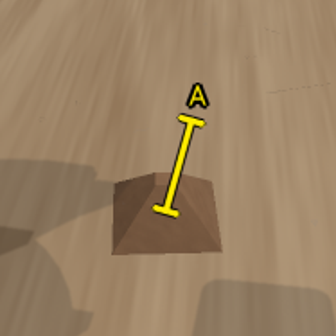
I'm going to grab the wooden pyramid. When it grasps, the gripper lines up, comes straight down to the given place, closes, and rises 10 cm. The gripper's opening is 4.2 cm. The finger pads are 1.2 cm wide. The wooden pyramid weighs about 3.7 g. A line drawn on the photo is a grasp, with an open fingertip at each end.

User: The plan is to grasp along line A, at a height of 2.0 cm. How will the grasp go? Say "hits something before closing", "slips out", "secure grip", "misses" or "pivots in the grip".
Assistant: misses
